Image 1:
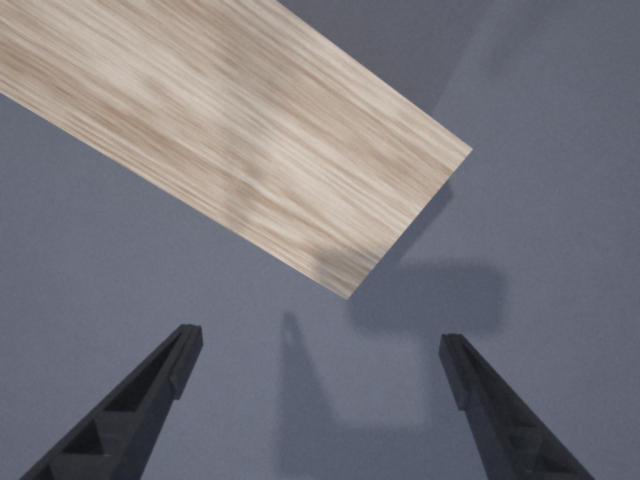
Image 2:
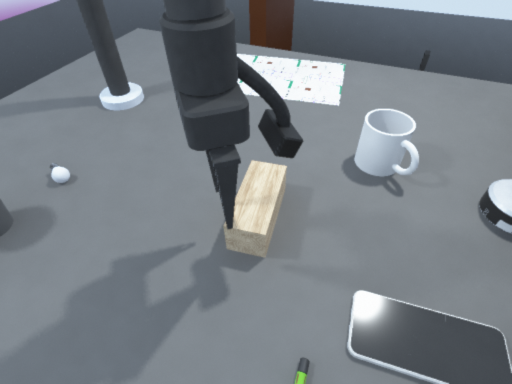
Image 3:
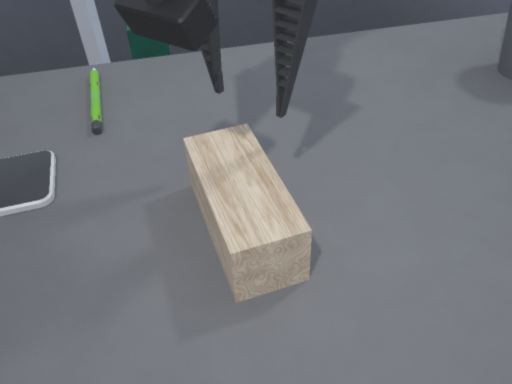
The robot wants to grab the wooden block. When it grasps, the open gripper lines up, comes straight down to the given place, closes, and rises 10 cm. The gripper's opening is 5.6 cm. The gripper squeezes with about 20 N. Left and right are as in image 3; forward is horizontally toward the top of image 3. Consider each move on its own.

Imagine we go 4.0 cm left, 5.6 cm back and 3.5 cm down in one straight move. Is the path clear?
No.

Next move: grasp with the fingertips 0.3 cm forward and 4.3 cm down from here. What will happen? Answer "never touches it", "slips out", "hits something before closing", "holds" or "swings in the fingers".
slips out
